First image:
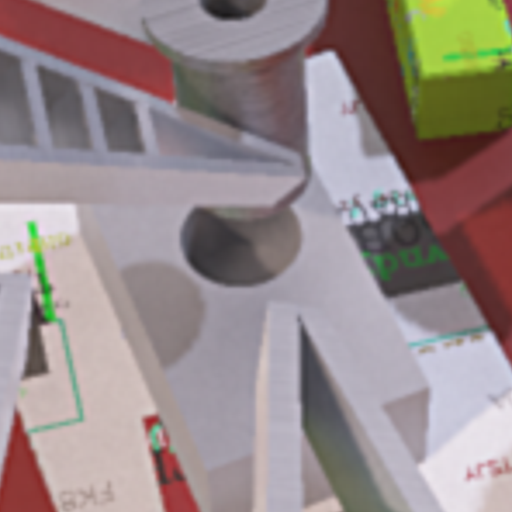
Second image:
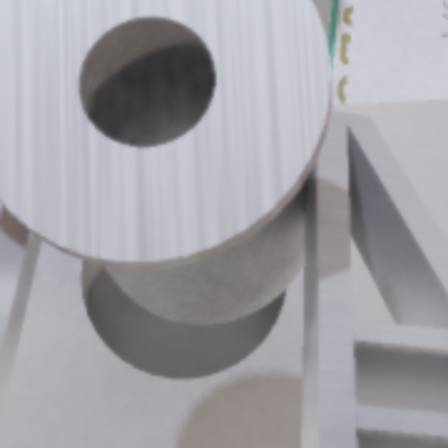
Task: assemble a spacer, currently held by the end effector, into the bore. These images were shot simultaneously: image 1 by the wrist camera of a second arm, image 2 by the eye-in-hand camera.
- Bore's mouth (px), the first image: (241, 236)
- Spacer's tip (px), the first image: (247, 172)
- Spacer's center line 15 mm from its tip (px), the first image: (240, 89)
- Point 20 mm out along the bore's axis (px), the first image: (235, 147)
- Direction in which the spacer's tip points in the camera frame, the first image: [0.02, 0.72, 0.70]
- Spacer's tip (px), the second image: (206, 213)
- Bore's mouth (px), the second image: (184, 275)
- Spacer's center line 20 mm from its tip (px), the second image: (170, 132)
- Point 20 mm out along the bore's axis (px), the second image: (182, 213)
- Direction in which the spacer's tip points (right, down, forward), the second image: [0.03, 0.40, 0.92]
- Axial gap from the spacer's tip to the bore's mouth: 16.3 mm
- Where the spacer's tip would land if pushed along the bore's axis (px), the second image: (206, 264)
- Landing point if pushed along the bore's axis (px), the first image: (251, 244)

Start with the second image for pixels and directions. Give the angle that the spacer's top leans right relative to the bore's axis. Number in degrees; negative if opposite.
-6.9

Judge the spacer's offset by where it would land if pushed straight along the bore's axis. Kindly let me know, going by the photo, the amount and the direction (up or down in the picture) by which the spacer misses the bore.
Up, 1.0 mm

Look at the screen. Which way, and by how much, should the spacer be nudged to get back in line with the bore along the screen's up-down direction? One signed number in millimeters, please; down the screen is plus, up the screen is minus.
+1.0 mm
